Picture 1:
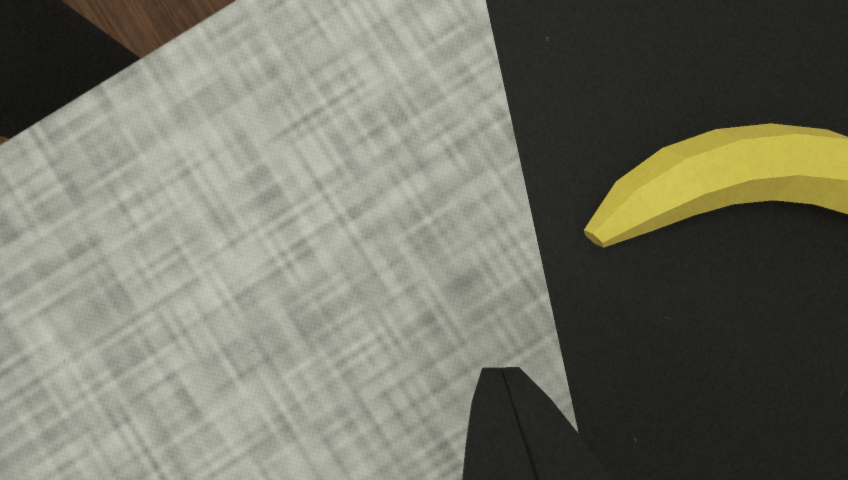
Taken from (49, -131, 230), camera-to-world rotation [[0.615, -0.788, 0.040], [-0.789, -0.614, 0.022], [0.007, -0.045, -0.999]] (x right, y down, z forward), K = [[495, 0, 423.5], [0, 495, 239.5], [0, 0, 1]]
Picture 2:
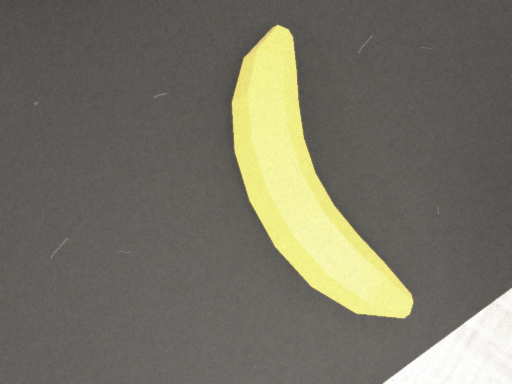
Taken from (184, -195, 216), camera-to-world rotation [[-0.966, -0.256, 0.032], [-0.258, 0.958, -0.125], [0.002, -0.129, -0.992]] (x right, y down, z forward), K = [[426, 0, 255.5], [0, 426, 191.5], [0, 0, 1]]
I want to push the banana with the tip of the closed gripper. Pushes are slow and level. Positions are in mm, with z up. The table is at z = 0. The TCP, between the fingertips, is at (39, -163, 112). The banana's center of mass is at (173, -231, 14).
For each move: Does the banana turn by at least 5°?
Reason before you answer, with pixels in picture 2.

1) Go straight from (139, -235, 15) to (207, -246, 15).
Center of mass: (297, 180)
Path: (369, 189) to (237, 132)
Looking along the push, its line passes 10 mm right of the center of mass.
Pushing on the right turns it counterclockwise.
Answer: Yes
